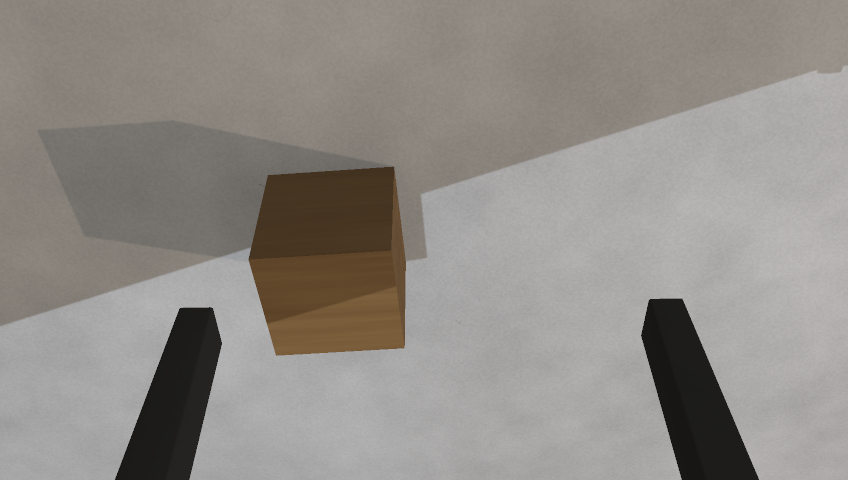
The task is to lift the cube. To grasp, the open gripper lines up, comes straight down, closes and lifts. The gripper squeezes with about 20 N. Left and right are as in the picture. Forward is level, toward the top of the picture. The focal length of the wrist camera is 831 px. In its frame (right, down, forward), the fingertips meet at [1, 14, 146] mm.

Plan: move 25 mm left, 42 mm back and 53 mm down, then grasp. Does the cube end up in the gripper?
Yes
